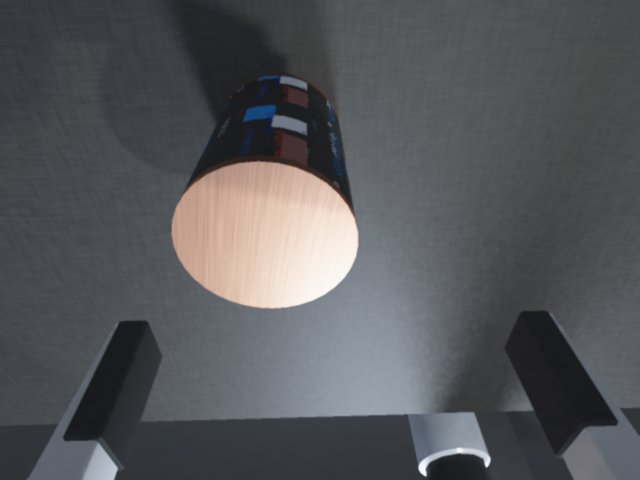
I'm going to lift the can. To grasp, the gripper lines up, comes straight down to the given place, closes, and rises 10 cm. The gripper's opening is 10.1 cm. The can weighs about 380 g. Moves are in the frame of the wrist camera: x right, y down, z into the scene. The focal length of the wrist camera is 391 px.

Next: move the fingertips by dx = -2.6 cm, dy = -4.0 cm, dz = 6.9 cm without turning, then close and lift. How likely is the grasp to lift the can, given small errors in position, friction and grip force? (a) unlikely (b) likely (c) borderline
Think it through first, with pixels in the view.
Open fingertips: (162, 214) and (382, 209)
Their height above the table: 8.3 cm
Way in: clear.
The fingers overlap it by 2.7 cm from their tips.
Width at the pads: 7.3 cm
Once gripped, the pads press on it head-on.
Weight: about 380 g
Center of mass: (275, 178), 0.2 cm horizontally from the middle of where it's gripped
The pads can hold that.
Answer: b
